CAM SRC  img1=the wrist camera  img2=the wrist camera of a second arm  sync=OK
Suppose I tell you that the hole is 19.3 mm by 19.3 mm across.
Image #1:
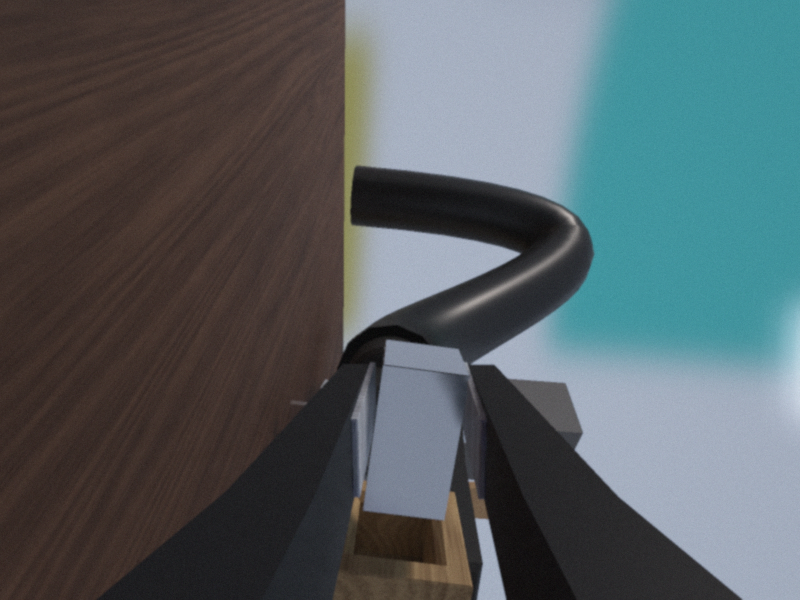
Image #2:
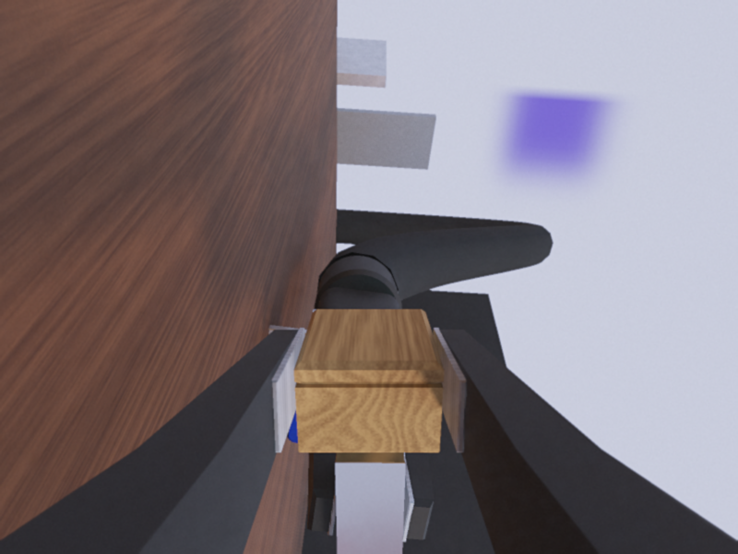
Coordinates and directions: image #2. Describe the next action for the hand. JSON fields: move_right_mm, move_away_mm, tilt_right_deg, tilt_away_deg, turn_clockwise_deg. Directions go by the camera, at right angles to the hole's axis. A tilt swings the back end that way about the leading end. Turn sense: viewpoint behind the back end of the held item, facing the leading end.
{"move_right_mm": -0.4, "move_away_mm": 0.1, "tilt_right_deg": 0, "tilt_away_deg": 0, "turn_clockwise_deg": 0}
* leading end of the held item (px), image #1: (403,491)
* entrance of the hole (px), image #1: (396,524)
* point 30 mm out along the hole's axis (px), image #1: (414,413)
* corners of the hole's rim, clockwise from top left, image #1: (361,495), (431,504), (437,558), (354,547)
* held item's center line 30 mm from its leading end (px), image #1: (421,376)
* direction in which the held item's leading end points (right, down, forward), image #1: [-0.14, 0.97, 0.20]
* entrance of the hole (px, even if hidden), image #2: (369,410)
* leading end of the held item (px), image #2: (370,439)
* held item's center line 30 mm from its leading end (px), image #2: (369,522)
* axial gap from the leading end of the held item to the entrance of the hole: 9 mm
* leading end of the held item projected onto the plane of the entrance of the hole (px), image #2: (370,411)
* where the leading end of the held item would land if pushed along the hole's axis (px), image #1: (397,524)
